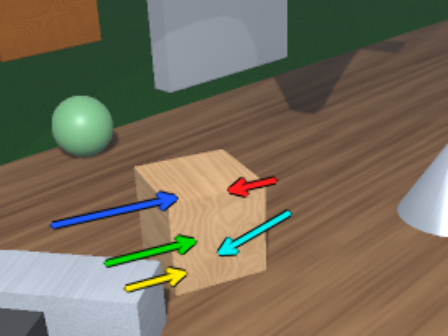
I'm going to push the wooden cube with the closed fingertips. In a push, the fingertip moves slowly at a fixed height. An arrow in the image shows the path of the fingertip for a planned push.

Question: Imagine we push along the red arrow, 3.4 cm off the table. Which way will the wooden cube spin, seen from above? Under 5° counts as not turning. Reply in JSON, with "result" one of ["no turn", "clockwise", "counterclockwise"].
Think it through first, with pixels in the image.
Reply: The push goes from (274, 180) to (231, 190).
In the image, it goes mostly left.
The center of mass is at (200, 218). Projected to the push's height, it's at (199, 197).
The push's line passes through the center of mass.
Pushing left, through the center of mass, slides it with almost no turn.
Answer: {"result": "no turn"}
